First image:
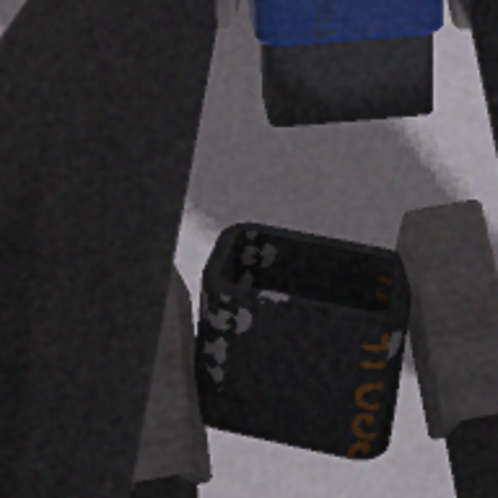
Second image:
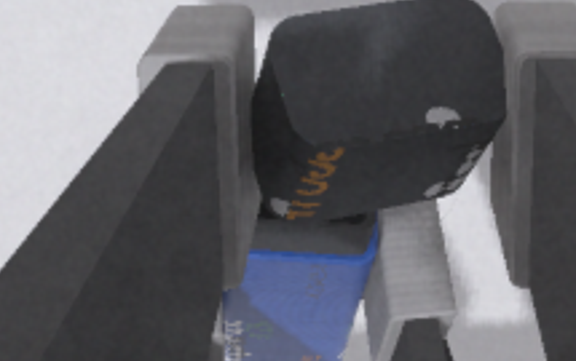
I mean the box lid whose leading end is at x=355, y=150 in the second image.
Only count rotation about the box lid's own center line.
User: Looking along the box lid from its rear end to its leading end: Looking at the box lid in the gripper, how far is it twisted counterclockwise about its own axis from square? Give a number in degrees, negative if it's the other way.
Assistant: +17

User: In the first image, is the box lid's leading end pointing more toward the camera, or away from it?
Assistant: toward

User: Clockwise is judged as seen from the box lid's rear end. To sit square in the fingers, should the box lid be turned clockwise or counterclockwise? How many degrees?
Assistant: 17° clockwise

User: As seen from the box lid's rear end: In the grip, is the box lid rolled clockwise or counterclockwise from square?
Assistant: counterclockwise
